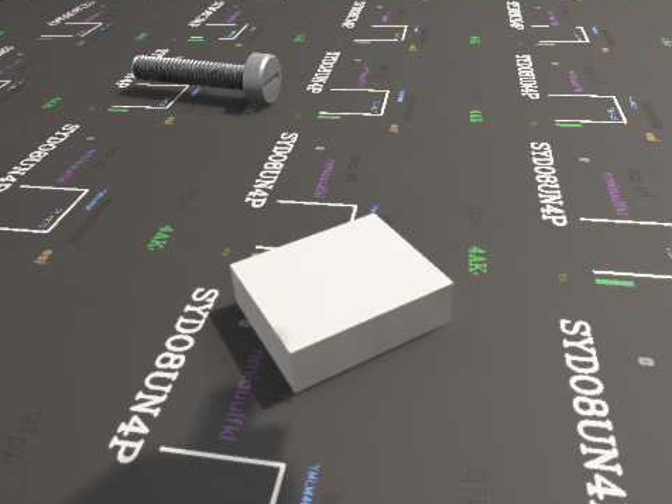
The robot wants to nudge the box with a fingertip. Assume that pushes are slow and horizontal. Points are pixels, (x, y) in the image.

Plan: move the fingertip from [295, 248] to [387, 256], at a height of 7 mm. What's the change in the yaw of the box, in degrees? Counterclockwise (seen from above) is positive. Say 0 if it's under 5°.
-28
